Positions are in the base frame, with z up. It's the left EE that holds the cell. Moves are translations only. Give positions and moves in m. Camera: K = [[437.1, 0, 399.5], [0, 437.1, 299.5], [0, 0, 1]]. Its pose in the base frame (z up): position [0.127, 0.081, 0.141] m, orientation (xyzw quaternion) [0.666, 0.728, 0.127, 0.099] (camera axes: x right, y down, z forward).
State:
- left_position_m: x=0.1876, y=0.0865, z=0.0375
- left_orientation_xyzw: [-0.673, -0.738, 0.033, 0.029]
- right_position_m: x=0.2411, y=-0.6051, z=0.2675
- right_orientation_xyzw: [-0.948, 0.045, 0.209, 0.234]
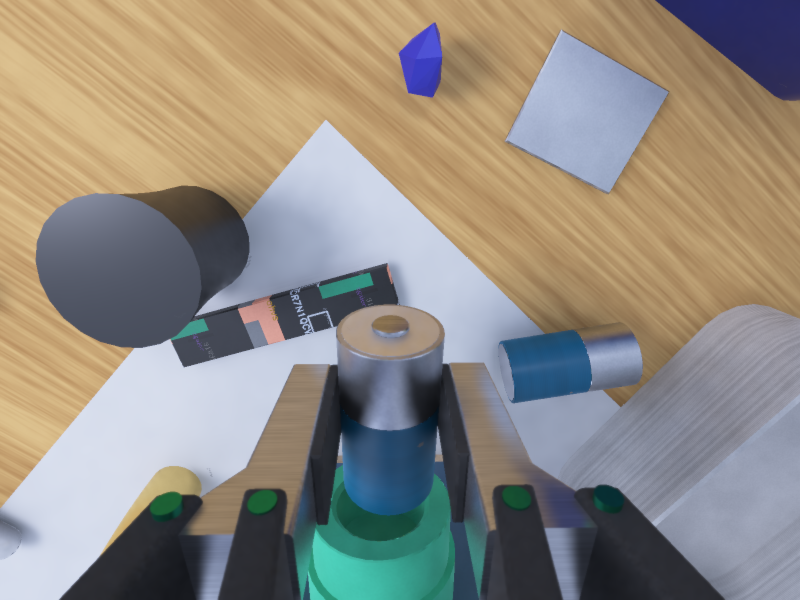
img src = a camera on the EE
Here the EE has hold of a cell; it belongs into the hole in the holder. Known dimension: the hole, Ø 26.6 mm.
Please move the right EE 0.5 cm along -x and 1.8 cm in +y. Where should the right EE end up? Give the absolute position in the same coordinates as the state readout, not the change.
x=0.2361, y=-0.5871, z=0.2675
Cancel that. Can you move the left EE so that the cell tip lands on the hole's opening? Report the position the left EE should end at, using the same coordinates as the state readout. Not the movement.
x=0.1974, y=0.0850, z=0.0364
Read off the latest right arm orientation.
[-0.948, 0.045, 0.209, 0.234]
